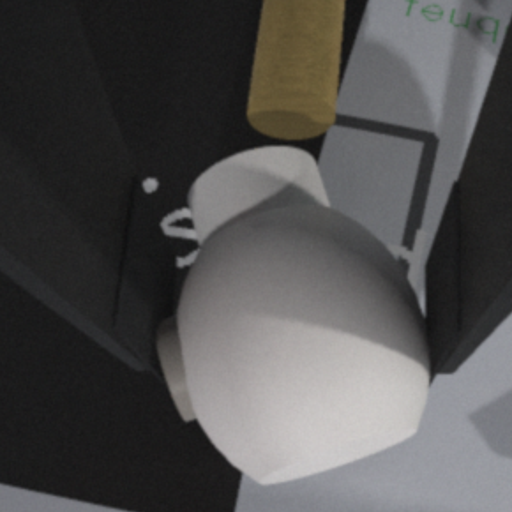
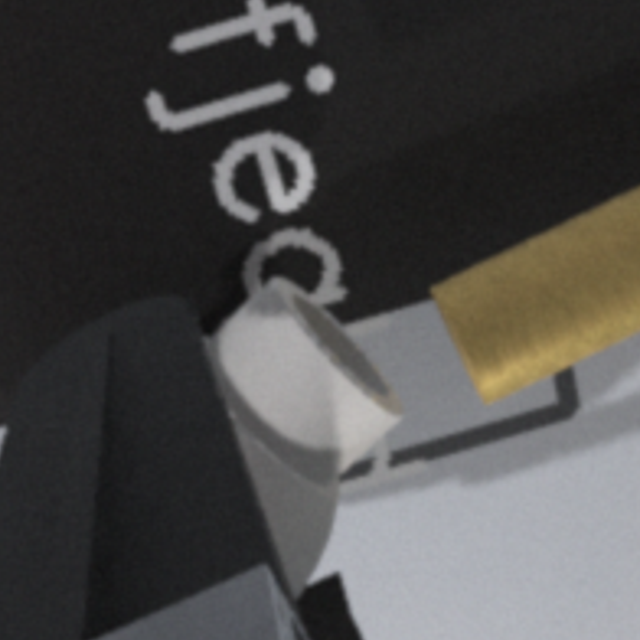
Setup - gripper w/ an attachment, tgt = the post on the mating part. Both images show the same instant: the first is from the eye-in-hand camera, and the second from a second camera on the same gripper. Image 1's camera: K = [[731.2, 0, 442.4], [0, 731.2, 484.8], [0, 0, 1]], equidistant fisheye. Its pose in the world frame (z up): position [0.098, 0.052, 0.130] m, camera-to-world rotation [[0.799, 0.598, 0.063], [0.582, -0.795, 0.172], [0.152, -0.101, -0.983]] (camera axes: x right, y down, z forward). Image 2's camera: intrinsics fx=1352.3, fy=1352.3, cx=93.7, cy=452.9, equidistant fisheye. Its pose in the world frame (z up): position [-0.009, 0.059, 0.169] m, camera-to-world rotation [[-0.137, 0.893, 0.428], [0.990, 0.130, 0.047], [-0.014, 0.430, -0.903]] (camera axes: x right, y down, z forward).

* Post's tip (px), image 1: (291, 116)
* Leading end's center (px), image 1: (252, 183)
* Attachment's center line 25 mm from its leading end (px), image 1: (289, 305)
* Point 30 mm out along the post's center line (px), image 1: (279, 261)
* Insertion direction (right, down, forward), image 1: [-0.01, -0.99, 0.10]
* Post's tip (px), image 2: (458, 346)
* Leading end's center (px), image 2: (340, 345)
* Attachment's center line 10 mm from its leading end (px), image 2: (284, 398)
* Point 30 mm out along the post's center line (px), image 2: (245, 448)
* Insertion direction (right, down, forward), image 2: [0.88, -0.42, -0.22]
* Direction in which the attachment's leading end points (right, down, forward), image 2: [0.67, -0.66, -0.34]
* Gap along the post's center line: 13.4 mm
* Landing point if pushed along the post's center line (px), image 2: (436, 298)
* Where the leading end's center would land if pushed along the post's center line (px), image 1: (258, 123)
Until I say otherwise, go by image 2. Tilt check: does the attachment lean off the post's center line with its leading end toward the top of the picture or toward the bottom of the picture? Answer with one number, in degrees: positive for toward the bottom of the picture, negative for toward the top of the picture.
-17
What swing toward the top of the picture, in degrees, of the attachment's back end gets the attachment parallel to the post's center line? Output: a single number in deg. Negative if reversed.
17
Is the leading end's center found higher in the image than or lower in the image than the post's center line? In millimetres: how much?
Higher, 6.6 mm
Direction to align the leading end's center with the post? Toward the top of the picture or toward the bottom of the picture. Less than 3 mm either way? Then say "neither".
Down
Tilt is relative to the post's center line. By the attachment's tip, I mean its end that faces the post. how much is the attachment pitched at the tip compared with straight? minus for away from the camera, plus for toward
+9°
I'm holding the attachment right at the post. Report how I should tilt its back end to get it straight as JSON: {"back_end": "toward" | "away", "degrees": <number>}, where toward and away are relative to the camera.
{"back_end": "toward", "degrees": 9}
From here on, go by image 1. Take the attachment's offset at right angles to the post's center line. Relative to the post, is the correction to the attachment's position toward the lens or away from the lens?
Toward the lens
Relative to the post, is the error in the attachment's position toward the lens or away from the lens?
Away from the lens
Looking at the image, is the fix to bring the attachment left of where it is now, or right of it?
The fix is to bring it right.
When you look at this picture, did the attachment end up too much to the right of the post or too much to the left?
left
